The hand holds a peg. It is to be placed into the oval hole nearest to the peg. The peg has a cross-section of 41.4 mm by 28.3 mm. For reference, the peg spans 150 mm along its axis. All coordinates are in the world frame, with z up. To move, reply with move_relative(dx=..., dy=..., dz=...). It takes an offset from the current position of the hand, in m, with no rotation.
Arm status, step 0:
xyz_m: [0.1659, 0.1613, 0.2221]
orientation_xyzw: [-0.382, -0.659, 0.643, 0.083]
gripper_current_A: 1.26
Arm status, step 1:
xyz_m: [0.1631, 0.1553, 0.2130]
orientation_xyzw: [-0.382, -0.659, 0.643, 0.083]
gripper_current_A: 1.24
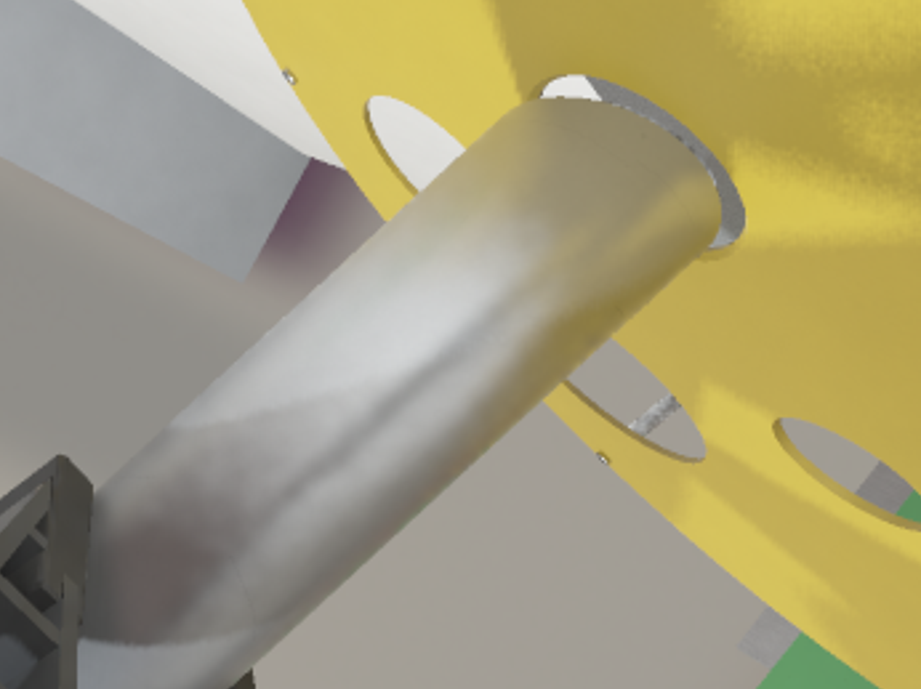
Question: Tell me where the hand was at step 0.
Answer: [0.1659, 0.1613, 0.2221]
